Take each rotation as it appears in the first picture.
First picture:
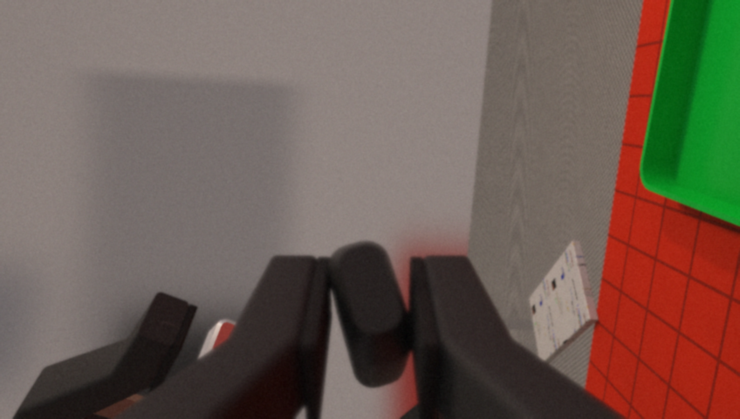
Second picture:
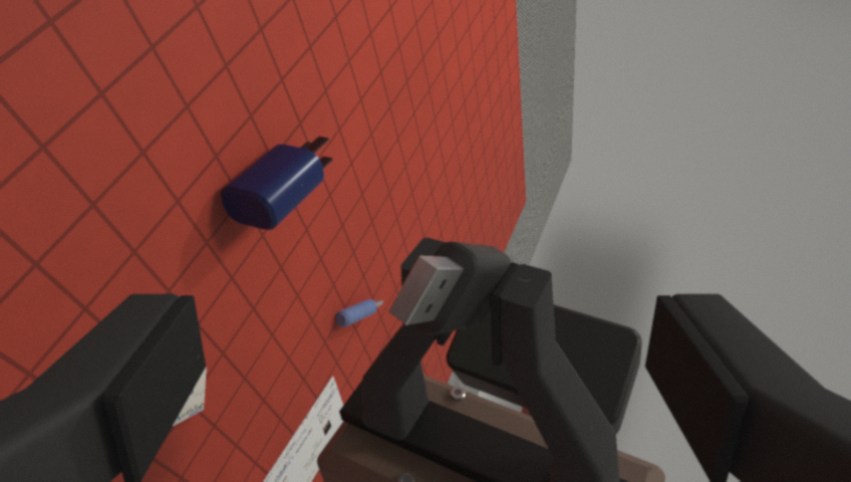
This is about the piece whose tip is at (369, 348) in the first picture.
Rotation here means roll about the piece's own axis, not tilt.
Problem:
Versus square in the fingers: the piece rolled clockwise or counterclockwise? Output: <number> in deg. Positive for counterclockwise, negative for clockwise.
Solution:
17
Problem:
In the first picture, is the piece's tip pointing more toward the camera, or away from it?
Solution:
Away
